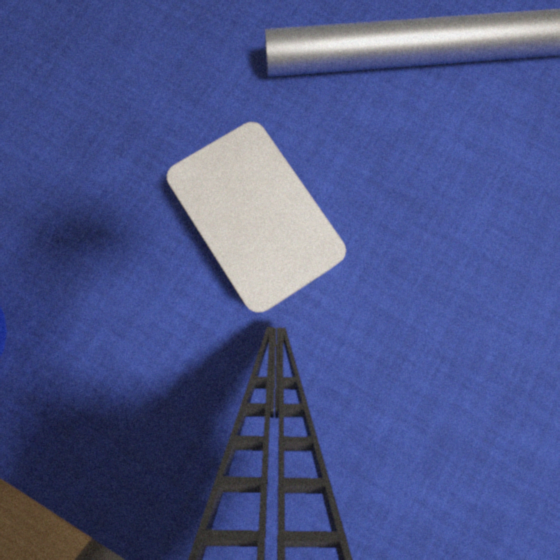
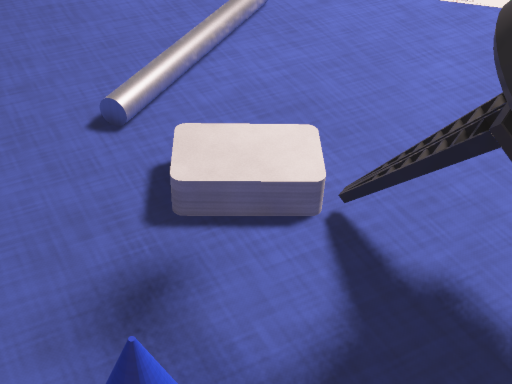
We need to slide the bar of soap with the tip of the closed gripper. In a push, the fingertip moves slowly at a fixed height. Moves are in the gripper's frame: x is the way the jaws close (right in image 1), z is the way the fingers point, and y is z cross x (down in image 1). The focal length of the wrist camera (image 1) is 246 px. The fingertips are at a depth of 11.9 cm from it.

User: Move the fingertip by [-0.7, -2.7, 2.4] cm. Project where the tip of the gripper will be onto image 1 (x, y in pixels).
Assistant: [263, 257]

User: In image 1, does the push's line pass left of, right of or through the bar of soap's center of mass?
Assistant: Through it

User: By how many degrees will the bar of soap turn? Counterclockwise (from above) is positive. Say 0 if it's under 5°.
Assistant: 0

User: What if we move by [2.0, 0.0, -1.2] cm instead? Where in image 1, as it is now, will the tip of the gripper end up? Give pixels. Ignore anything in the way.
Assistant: [320, 352]
